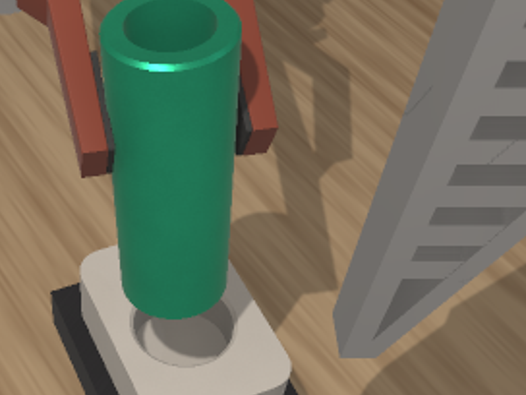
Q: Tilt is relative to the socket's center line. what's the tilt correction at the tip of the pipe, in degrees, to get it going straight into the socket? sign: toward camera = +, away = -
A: -2°
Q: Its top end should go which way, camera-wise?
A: Toward the camera.
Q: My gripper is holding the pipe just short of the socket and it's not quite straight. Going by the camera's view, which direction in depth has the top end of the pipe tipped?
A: Away from the camera
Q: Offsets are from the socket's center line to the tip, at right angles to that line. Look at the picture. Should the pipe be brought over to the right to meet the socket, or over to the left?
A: right
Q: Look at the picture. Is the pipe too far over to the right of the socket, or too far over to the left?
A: left
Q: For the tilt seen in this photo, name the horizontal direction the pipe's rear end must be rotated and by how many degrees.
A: Right, 4°
